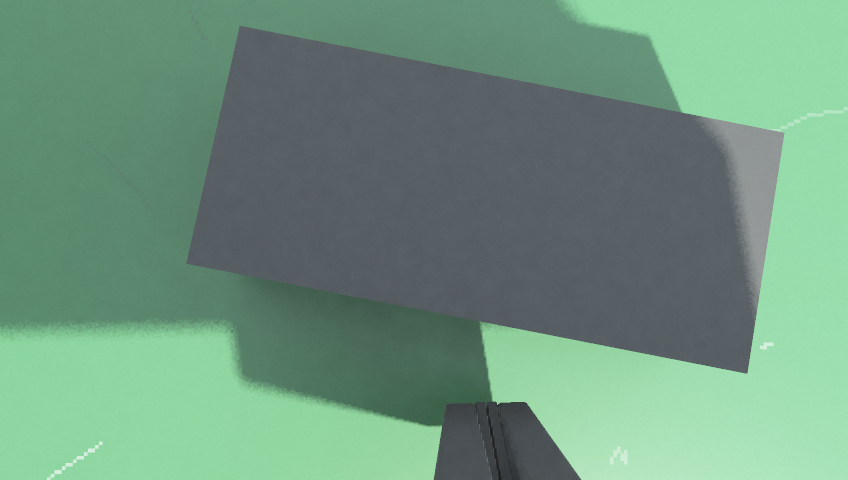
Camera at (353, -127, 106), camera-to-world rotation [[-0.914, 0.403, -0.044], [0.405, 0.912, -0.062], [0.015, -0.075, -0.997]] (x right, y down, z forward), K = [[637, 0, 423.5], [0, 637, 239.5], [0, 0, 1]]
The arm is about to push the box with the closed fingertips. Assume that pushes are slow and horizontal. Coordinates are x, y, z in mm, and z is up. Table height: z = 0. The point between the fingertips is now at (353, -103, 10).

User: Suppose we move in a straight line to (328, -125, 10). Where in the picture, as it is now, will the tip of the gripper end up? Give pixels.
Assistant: (570, 234)

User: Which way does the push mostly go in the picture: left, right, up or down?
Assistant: up

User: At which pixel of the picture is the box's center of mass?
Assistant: (480, 208)

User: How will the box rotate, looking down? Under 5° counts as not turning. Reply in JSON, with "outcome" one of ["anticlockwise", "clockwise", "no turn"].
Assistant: {"outcome": "anticlockwise"}

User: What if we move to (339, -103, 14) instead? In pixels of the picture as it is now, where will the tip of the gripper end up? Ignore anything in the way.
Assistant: (575, 404)
